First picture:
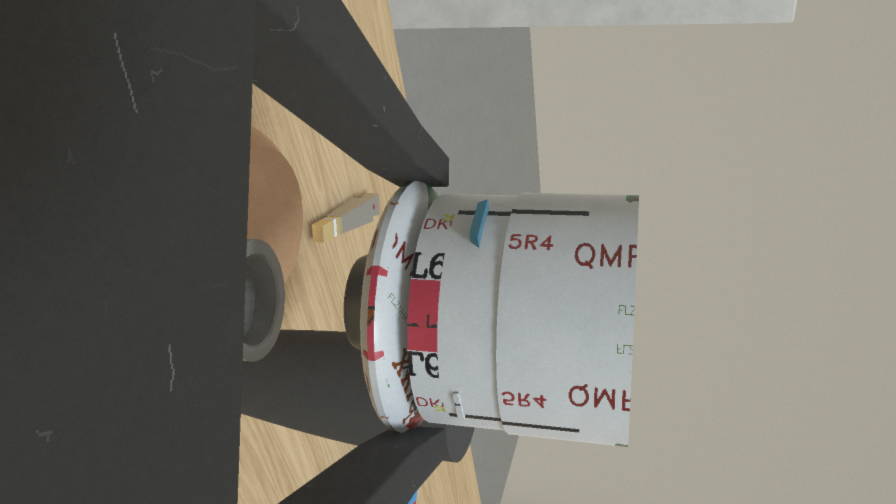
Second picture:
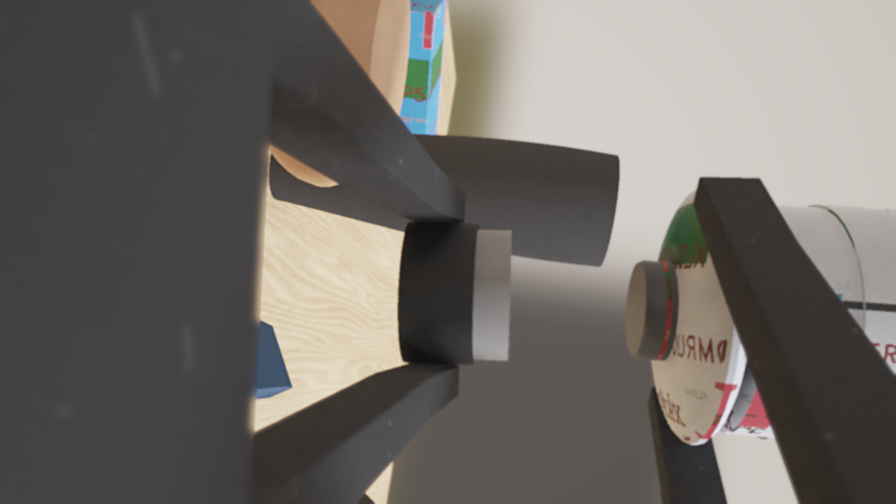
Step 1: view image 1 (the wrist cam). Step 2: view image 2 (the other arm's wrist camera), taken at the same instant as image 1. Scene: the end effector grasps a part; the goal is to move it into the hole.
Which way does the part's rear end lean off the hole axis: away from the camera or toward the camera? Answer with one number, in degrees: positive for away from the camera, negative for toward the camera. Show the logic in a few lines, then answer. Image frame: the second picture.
Leading end at (635, 308)
50 mm back along its center line: (860, 326)
If it were straight, that would be at (863, 317)
The difference has a component of 2.8 px away from the camera
At about 2.23 px/mm, that's 2.8 / 2.23 = 1.3 mm
Its rear end leans asin(1.3 / 50) = 1° that way, so its leading end points toward the camera
=> +1
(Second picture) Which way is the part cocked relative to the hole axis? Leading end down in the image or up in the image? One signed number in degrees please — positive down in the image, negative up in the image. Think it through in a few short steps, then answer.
Leading end at (635, 308)
50 mm back along its center line: (860, 326)
If it were straight, that would be at (863, 317)
The difference has a component of 9.2 px down in the image
At about 4.49 px/mm, that's 9.2 / 4.49 = 2.0 mm
Its rear end leans asin(2.0 / 50) = 2° that way, so its leading end points up in the image
=> -2
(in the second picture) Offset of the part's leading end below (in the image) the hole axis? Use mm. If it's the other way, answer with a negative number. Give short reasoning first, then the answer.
Leading end at (635, 308), hole at (509, 295)
Gap along the axis ≈ 28.6 mm
Pushed straight in, it lands at (509, 304)
Its miss has a component of 8.7 px down in the image
Scale that way ≈ 4.31 px/mm
Offset = 8.7 / 4.31 = 2.0 mm
=> +2.0
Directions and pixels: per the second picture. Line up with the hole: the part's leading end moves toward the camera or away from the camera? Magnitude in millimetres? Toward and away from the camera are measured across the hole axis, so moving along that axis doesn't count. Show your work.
The second picture: leading end at (635, 308), hole at (509, 295)
The first picture: leading end at (361, 301), hole at (257, 299)
Let g be the gap along the axis, d the offset away from the second picture's camera, and s the offset downward in the second picture
s ≈ 2.0 mm
In the second picture it looks 28.6 mm out along the axis: 1.0 g - 0.01 d = 28.6
In the first picture it looks 0.2 mm across the axis (down is positive): 0.67 d + 0.74 s = 0.2
Solving: g = 28.6 mm, d = -1.9 mm
=> Away, 1.9 mm
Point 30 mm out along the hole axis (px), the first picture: (370, 301)
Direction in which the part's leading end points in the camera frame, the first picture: [-0.97, -0.04, 0.25]
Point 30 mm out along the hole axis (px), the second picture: (639, 300)
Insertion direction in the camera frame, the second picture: [-1.00, -0.03, 0.08]
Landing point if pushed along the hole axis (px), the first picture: (251, 300)
